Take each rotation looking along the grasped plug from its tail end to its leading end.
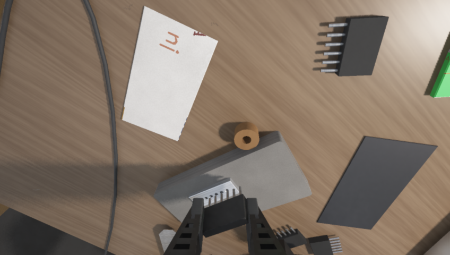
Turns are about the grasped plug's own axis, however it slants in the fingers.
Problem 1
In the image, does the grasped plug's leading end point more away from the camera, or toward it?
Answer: Away

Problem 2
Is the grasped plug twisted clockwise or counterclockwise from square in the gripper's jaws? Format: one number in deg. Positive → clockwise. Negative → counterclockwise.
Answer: -28

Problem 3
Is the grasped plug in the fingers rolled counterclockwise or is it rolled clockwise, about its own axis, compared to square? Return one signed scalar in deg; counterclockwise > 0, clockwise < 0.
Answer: +28
